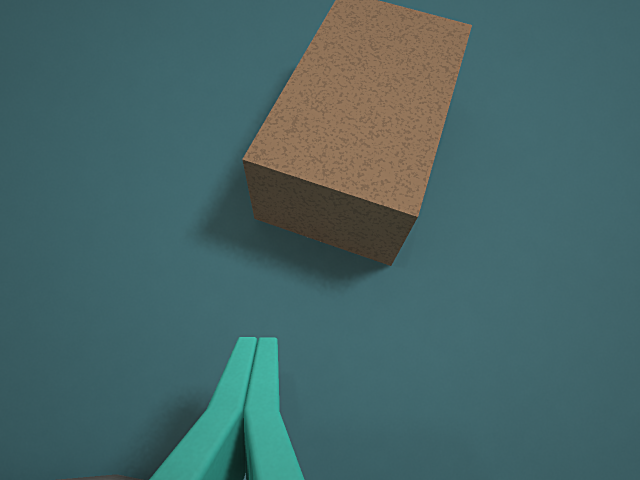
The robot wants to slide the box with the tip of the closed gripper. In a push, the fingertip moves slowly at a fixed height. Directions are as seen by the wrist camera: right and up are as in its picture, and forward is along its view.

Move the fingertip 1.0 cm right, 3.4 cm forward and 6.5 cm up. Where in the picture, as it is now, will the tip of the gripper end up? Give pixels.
(306, 135)

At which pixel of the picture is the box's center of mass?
(364, 120)

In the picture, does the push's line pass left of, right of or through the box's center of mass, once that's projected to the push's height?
Left of it

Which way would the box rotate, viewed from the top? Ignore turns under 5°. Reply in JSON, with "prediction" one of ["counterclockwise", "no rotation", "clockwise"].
{"prediction": "clockwise"}
